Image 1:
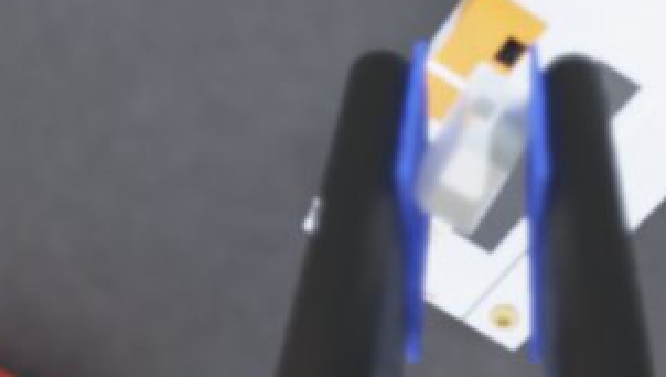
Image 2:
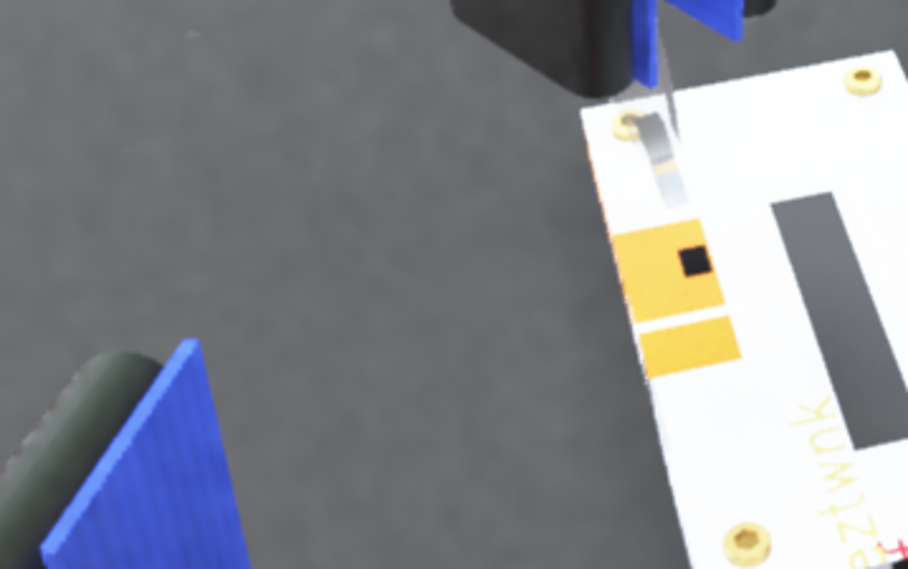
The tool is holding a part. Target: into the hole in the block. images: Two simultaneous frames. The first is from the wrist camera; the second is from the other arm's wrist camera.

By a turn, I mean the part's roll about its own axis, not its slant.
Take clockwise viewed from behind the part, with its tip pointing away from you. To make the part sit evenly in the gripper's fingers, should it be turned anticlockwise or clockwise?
anticlockwise
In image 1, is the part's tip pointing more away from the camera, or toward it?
away
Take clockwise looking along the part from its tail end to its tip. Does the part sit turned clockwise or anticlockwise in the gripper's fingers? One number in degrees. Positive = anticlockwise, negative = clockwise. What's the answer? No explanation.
-31
